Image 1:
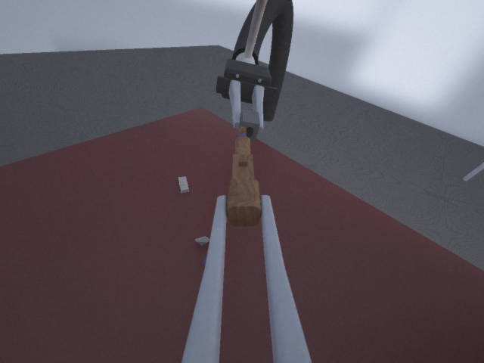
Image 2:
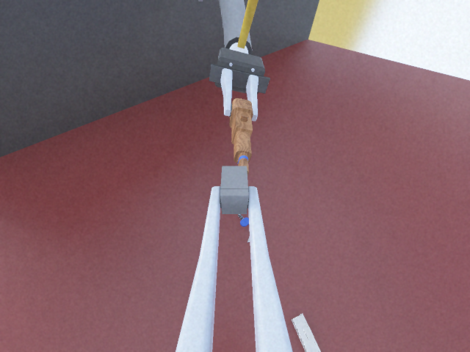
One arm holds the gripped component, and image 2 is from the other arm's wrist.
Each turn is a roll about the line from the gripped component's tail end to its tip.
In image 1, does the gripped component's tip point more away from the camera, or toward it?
Away

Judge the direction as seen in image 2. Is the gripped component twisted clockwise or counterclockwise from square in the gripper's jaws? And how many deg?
0 degrees

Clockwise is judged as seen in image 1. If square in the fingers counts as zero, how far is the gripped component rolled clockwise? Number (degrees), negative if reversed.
0

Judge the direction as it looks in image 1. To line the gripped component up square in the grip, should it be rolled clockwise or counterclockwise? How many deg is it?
0 degrees
